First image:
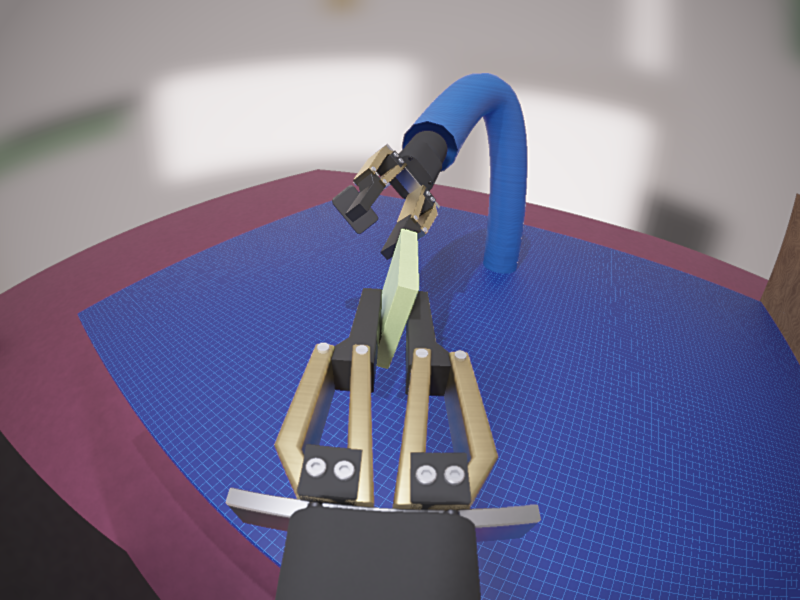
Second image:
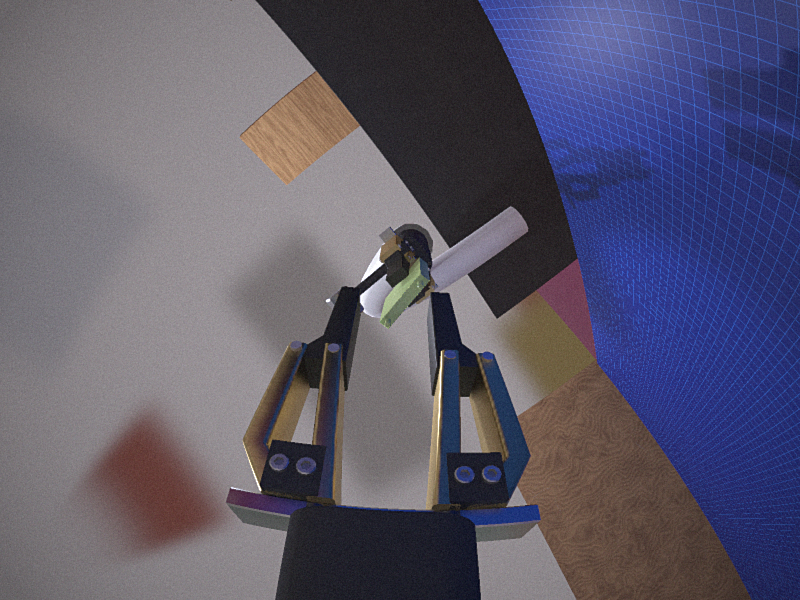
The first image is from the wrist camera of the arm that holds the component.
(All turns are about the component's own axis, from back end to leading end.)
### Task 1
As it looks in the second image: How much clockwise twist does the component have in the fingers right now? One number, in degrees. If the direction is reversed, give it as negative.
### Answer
-13
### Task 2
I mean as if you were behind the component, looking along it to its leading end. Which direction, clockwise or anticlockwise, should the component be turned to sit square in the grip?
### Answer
Anticlockwise
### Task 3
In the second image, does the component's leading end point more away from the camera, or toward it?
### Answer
Toward
